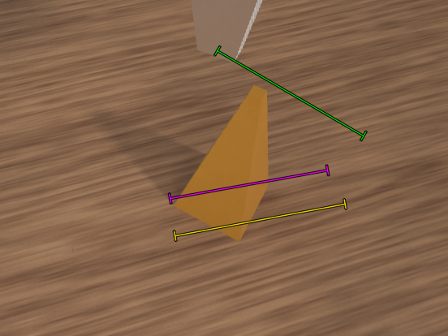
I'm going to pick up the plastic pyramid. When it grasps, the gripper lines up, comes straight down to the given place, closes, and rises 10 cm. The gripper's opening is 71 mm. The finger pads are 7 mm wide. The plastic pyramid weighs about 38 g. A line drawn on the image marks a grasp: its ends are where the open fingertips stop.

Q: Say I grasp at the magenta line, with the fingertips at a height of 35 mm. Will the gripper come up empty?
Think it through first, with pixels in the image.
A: Open fingertips: (170, 198) and (327, 170)
Way in: clear.
The fingers overlap it by 22 mm from their tips.
They only catch its edge, so the first finger pushes it aside.
Answer: Yes.
